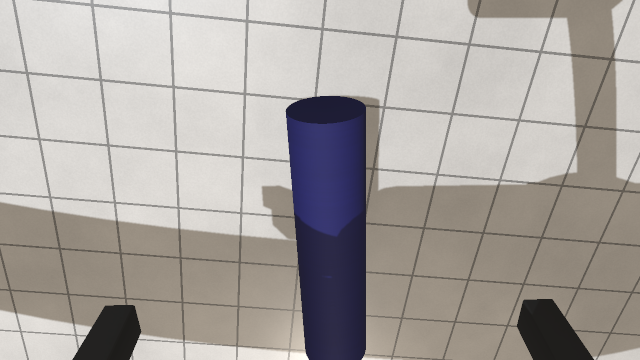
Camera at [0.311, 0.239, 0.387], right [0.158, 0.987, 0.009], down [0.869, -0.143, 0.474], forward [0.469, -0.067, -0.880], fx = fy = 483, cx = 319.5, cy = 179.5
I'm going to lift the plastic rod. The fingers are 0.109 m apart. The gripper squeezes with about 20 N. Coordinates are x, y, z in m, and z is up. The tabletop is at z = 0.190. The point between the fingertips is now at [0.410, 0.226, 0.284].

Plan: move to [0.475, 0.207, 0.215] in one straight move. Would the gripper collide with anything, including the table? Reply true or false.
false

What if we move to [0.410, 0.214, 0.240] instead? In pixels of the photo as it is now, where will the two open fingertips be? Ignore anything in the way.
[145, 234] and [441, 230]
